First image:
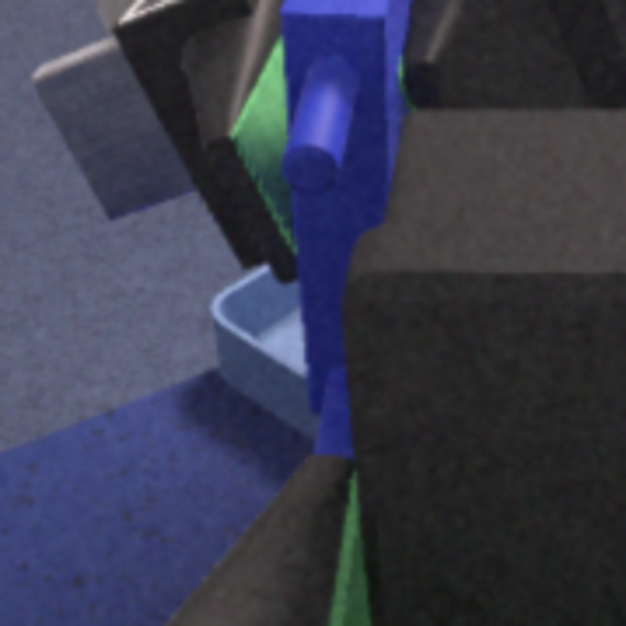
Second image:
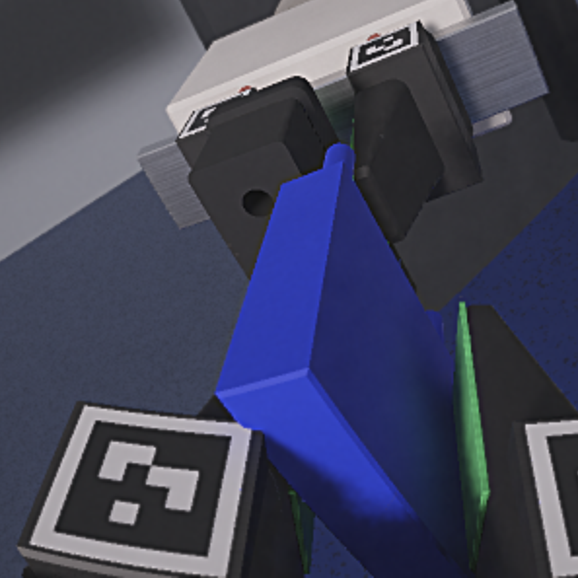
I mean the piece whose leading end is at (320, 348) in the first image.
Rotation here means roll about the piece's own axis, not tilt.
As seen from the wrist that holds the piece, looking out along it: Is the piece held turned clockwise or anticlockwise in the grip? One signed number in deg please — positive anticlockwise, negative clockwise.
25
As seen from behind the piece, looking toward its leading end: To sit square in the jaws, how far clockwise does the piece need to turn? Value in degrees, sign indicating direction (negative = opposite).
25
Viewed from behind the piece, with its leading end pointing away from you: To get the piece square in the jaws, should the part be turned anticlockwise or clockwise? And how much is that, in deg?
25° clockwise
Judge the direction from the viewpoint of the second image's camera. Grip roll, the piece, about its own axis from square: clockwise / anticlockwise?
anticlockwise
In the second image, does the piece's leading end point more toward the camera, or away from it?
away
